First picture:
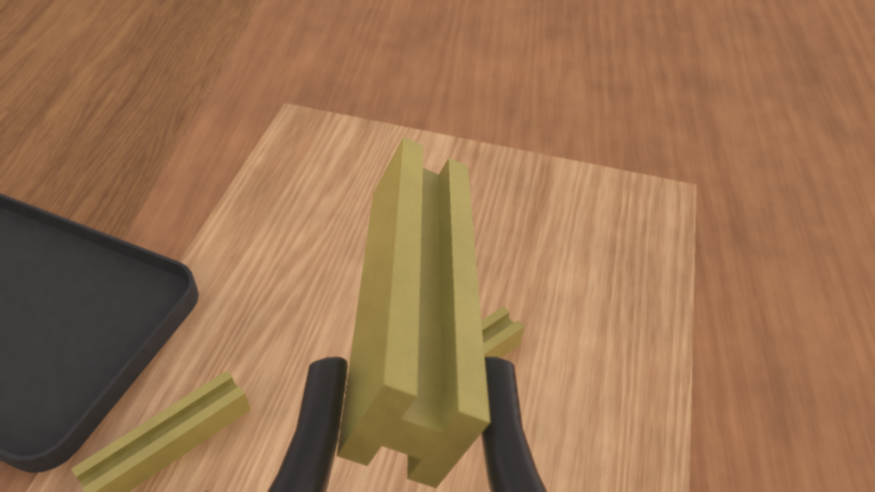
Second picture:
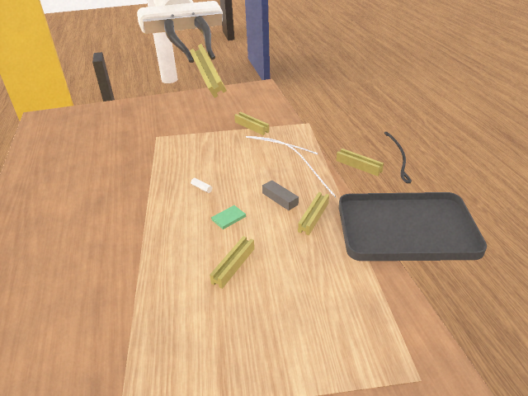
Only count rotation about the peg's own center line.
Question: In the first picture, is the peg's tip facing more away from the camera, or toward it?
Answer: Away
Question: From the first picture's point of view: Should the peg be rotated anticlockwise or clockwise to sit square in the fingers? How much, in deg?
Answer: Anticlockwise, 27°
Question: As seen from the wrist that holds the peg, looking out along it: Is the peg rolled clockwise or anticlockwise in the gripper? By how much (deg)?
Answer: Clockwise, 27°
